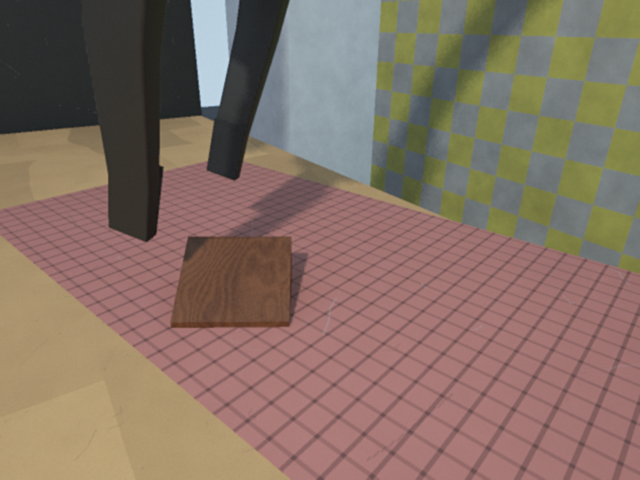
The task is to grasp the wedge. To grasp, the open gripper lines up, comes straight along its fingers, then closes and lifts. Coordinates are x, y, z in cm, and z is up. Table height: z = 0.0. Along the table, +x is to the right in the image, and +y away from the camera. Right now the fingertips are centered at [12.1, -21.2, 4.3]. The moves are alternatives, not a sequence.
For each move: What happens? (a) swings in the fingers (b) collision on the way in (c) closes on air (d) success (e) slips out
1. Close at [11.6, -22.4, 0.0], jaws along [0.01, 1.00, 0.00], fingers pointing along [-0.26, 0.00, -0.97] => b
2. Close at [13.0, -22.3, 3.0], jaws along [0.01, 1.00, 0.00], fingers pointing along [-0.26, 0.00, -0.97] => c
